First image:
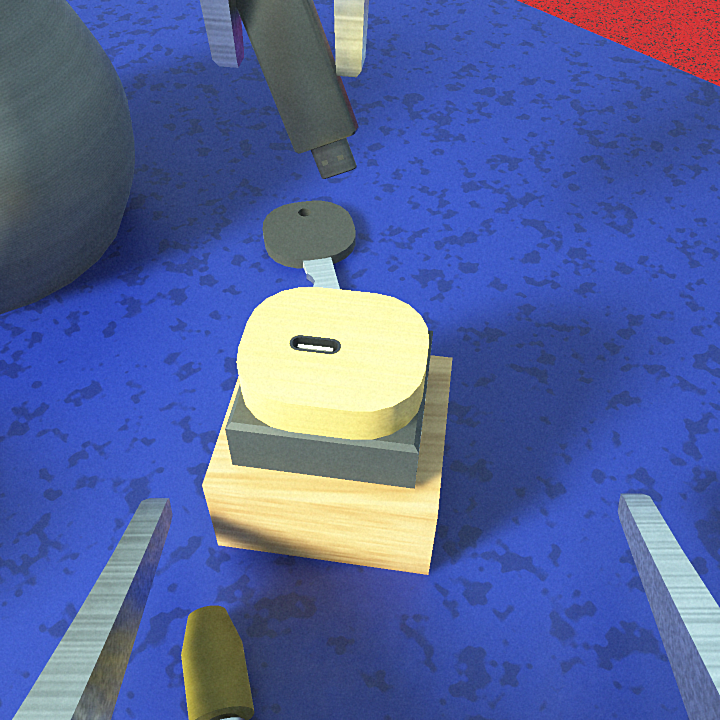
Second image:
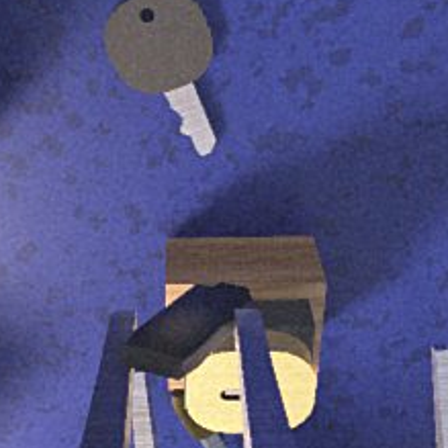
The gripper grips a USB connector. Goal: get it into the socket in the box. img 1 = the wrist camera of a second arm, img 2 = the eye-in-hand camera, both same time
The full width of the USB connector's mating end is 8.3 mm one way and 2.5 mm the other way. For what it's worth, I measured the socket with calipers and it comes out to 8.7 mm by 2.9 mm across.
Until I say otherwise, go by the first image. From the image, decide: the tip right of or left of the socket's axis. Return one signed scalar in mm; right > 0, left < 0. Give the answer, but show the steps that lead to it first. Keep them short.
Tip at (339, 173), socket at (315, 344)
Gap along the axis ≈ 8.4 mm
Pushed straight in, it lands at (340, 205)
Its miss has a component of 29.0 px right
Scale that way ≈ 4.88 px/mm
Offset = 29.0 / 4.88 = 5.9 mm
Answer: 5.9

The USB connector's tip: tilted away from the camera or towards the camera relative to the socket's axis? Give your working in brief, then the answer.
If it were straight, the USB connector would be seen about 56° from end-on
It's seen about 79° from end-on
Its back end leans 79 - 56 = 23° away from the camera, so its tip points towards the camera
Answer: Towards

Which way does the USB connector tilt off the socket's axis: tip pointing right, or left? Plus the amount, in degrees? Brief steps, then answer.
Tip at (339, 173)
30 mm back along its center line: (285, 31)
If it were straight, that would be at (337, 36)
The difference has a component of 52.9 px left
At about 5.2 px/mm, that's 52.9 / 5.2 = 10.2 mm
Its back end leans asin(10.2 / 30) = 20° that way, so its tip points right
Answer: Right, 20°

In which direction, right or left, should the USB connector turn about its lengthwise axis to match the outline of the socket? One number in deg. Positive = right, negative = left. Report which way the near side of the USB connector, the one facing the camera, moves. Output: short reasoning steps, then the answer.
Across its tip, its midline runs from (322, 178) to (357, 167)
Matched to the socket, that would run from (322, 178) to (357, 167)
So it's rolled about 0°
Answer: 0

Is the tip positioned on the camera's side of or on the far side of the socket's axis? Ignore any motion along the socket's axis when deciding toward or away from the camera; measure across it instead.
Far side

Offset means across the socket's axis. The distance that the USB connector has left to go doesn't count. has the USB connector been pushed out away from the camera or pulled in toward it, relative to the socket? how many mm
pushed out away from the camera, 42.4 mm

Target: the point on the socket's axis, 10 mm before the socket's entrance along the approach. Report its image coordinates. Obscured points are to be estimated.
(313, 306)

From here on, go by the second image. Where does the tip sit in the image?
(233, 289)

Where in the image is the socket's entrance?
(237, 395)

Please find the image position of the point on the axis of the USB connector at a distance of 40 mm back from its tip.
(160, 353)

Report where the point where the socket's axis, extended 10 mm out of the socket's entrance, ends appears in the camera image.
(240, 423)

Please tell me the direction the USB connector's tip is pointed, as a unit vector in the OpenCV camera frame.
[0.44, -0.18, 0.88]

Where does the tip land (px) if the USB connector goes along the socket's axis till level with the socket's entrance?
(231, 268)
